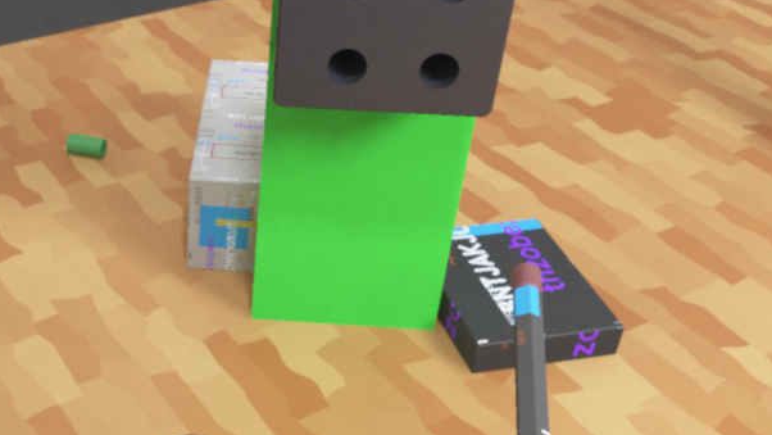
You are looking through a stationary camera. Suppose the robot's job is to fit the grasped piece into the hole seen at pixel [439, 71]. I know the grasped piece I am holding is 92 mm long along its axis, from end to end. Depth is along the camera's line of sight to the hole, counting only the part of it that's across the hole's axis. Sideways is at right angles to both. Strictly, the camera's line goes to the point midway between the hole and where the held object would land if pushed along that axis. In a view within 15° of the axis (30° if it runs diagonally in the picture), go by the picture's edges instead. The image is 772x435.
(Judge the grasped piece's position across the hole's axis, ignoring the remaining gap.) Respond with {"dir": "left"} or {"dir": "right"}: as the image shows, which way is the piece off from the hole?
{"dir": "right"}
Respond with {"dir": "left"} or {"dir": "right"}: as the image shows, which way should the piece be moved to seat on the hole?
{"dir": "left"}
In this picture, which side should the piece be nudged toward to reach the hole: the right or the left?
It should be nudged toward the left.
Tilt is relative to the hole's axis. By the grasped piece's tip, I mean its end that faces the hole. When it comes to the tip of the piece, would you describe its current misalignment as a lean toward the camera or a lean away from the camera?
Toward
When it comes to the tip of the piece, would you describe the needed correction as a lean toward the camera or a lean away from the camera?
Away
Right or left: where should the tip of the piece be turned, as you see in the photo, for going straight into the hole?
left
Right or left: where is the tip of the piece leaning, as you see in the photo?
right
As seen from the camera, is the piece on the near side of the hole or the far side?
far
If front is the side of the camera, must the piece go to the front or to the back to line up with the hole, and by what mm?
To the front, 17 mm.
